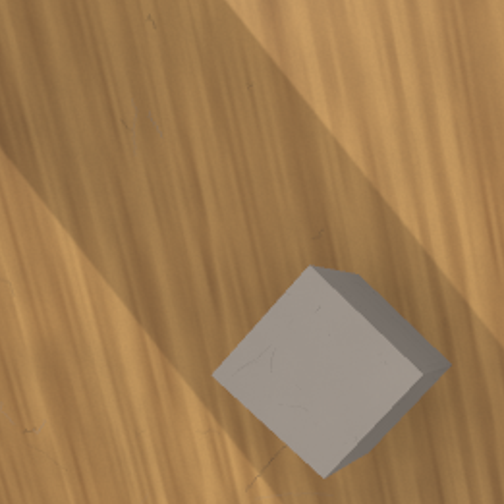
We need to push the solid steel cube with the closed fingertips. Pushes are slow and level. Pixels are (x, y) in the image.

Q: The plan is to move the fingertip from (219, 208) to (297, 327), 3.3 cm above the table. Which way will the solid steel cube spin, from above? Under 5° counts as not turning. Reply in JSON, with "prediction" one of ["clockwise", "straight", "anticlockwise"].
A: {"prediction": "straight"}
